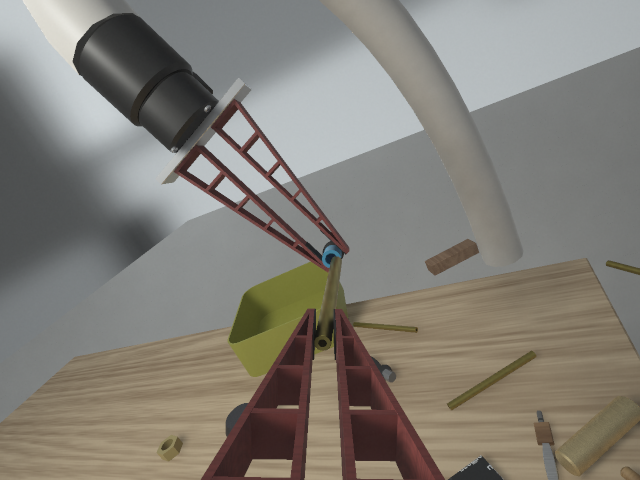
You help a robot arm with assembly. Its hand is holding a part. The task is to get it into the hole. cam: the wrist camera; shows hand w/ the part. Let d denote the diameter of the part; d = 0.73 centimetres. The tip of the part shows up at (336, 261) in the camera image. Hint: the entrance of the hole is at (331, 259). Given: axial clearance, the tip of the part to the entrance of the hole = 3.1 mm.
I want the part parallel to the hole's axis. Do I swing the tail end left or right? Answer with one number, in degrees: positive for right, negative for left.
0
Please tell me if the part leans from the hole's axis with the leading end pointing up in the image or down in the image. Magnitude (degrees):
Up, 7°
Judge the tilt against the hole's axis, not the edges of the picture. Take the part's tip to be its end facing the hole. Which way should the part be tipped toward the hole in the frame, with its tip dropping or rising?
dropping
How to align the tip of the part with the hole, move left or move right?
Left
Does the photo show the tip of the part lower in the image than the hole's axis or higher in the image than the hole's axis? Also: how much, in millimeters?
Lower, 0.8 mm
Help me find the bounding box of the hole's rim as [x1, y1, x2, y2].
[325, 253, 337, 264]
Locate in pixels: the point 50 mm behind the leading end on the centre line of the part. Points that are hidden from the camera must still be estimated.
(331, 292)
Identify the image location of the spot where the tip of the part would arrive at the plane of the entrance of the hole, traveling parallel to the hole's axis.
(336, 260)
